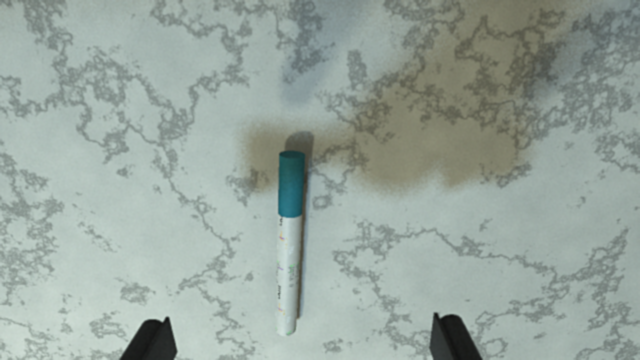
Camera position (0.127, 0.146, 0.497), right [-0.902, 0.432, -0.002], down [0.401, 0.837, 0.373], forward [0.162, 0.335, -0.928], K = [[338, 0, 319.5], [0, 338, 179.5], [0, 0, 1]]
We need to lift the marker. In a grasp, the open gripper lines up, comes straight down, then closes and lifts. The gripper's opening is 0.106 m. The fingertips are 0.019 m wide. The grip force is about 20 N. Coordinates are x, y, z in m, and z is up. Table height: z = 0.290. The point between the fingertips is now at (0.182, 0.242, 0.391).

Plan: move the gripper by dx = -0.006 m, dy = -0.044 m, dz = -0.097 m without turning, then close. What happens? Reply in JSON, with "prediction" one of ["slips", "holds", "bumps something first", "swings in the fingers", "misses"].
{"prediction": "holds"}

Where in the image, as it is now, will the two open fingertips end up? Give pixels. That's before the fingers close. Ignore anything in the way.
(203, 161) and (370, 157)
